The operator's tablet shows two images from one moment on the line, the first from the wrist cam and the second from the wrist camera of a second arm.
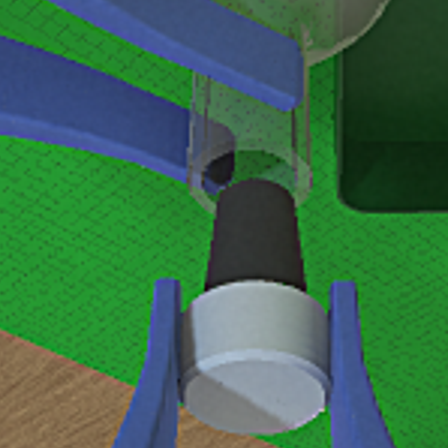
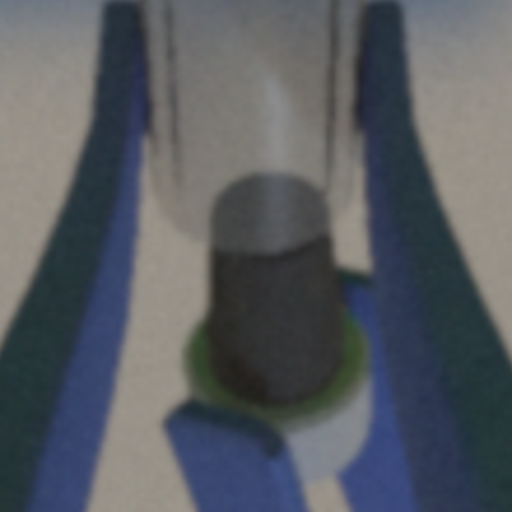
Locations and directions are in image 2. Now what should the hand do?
Move the gripped component 1.7 mm left. Then push it straight in.
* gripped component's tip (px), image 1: (255, 206)
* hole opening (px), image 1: (249, 182)
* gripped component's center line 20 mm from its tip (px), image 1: (255, 304)
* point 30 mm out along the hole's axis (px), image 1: (248, 332)
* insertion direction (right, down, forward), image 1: [-0.02, -0.83, 0.55]
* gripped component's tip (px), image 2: (270, 215)
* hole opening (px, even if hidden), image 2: (253, 175)
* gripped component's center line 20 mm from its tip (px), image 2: (275, 333)
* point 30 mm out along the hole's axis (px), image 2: (254, 351)
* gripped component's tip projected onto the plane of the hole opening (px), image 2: (270, 174)
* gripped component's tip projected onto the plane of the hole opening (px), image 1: (255, 176)
